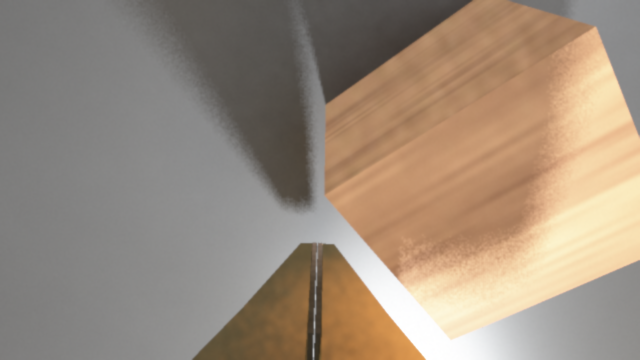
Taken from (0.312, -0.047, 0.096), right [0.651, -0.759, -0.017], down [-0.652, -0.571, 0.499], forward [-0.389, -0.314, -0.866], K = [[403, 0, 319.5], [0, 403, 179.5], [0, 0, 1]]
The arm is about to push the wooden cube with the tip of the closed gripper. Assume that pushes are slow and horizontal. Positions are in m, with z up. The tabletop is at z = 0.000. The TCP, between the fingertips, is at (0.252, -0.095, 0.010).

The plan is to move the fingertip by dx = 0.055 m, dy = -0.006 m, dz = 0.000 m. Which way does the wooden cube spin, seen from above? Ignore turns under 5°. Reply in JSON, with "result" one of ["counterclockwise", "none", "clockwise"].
{"result": "counterclockwise"}
